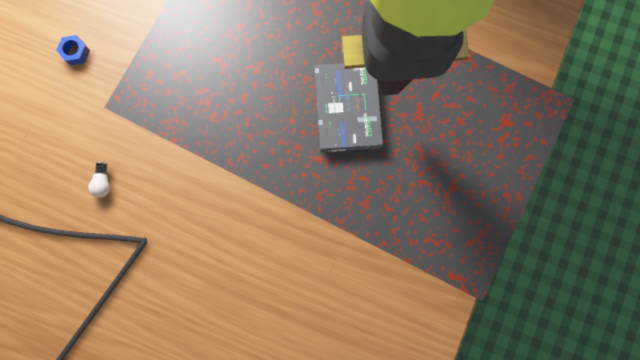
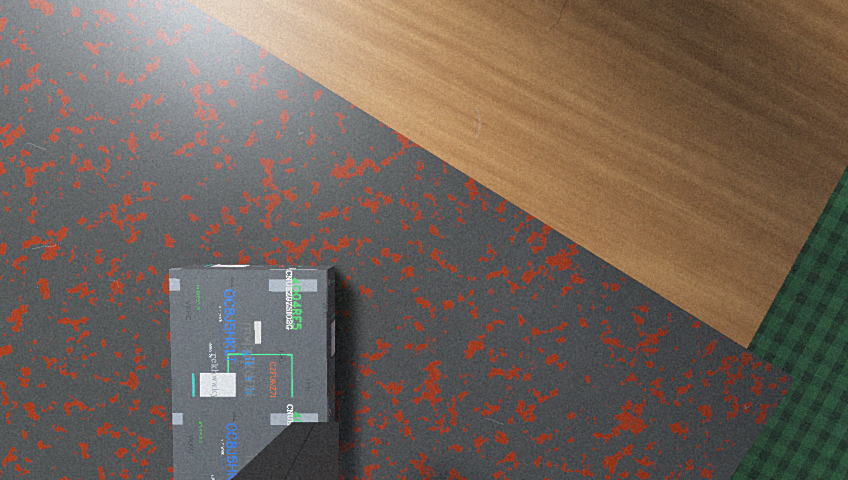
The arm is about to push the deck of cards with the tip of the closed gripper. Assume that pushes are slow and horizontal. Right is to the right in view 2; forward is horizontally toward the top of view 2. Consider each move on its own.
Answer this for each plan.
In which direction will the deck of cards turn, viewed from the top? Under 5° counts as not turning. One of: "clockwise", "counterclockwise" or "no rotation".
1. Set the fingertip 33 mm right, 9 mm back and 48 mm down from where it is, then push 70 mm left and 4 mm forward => clockwise
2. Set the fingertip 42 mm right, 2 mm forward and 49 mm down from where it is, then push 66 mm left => no rotation
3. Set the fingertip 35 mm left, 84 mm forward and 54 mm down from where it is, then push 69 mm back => no rotation
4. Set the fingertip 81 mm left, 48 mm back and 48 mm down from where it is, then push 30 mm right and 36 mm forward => counterclockwise
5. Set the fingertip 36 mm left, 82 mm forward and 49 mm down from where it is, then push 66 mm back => no rotation
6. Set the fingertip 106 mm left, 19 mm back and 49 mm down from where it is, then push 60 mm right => counterclockwise
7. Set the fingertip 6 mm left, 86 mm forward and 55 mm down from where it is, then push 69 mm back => clockwise
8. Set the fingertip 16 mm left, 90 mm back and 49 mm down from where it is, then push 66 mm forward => counterclockwise
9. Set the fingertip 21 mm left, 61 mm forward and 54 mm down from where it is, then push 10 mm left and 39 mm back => no rotation
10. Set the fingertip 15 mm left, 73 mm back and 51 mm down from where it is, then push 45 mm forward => counterclockwise
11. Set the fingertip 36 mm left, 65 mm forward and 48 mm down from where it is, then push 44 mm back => no rotation
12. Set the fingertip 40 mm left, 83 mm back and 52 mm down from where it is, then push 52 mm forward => no rotation
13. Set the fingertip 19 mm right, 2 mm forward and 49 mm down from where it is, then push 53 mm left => no rotation
